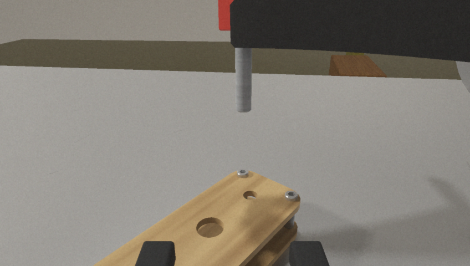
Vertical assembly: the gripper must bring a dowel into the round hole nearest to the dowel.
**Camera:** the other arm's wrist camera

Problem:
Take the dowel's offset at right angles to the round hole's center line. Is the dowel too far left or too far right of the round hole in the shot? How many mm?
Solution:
Left, 3.1 mm
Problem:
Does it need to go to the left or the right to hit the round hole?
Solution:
right
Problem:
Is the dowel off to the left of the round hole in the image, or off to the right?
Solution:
It's off to the left.
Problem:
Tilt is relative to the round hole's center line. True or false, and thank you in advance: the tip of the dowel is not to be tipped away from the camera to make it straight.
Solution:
False
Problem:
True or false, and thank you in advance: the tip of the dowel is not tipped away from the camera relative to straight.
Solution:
True
